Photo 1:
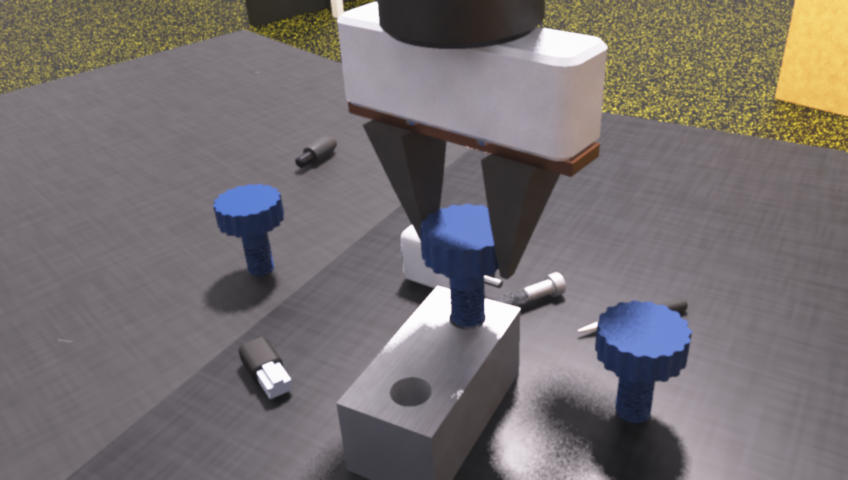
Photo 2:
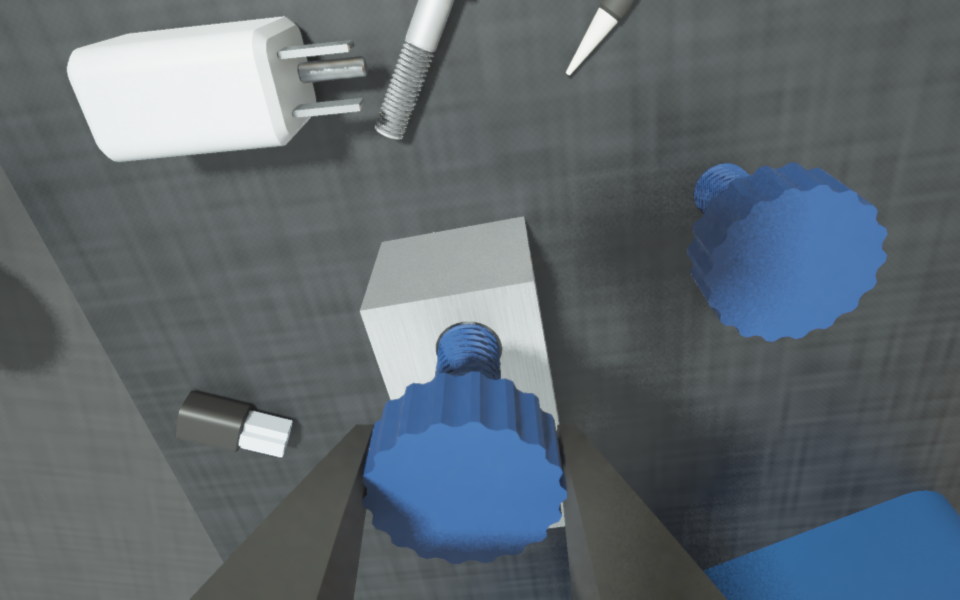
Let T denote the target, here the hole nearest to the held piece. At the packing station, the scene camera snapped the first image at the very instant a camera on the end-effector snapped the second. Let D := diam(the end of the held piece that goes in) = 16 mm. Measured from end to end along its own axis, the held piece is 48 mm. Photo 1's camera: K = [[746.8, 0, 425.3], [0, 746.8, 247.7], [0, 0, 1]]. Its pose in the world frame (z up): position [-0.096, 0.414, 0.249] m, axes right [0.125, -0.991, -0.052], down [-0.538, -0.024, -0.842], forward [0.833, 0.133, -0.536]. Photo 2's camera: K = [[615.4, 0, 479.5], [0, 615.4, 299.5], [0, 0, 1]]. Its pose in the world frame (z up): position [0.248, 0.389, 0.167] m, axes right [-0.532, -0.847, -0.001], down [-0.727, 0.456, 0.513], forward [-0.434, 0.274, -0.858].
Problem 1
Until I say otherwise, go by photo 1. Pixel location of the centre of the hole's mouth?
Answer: (467, 317)
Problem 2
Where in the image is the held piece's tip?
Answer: (468, 316)
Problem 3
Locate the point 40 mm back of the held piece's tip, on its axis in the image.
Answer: (465, 242)
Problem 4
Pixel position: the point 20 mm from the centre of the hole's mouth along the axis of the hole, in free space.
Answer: (466, 281)
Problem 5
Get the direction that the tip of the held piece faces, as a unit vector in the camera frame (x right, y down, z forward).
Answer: [0.05, 0.84, 0.54]
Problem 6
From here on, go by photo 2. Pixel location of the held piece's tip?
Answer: (468, 348)
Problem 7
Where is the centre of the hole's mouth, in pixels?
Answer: (468, 349)
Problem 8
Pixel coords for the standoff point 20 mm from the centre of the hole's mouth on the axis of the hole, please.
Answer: (467, 400)
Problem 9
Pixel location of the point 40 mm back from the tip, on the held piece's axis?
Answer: (465, 466)
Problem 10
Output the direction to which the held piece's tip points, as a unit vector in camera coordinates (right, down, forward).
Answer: [0.00, -0.52, 0.86]
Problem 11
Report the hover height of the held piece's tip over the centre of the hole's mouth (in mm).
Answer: 0.2 mm
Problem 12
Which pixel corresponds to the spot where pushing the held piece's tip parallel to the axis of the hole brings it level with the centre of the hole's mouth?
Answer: (468, 348)
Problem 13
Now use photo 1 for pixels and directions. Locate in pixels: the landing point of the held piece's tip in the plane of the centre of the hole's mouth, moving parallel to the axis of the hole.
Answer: (468, 317)
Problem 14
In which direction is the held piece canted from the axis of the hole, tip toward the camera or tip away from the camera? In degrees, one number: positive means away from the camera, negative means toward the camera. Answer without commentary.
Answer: 0
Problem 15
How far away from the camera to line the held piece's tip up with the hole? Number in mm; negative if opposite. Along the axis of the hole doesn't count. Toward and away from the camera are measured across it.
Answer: -0.3
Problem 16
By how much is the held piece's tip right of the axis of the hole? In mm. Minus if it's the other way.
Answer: 0.3
